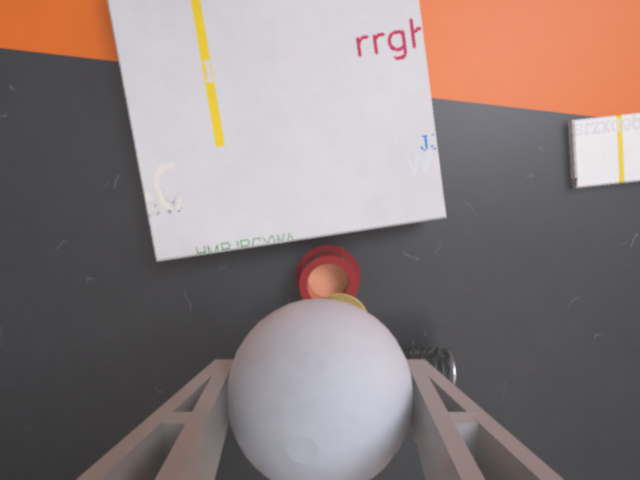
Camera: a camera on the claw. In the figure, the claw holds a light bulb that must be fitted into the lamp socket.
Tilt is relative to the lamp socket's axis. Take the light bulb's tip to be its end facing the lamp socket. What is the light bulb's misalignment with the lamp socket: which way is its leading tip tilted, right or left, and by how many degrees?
Right, 9 degrees

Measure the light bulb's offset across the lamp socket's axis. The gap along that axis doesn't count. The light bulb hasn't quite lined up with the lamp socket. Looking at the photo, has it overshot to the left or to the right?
It has overshot to the right.

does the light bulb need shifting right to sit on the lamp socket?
no

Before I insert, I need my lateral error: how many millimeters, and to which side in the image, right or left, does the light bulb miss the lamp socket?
2 mm, right

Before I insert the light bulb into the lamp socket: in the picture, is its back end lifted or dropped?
Dropped

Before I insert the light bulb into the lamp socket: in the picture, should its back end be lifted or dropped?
Lifted
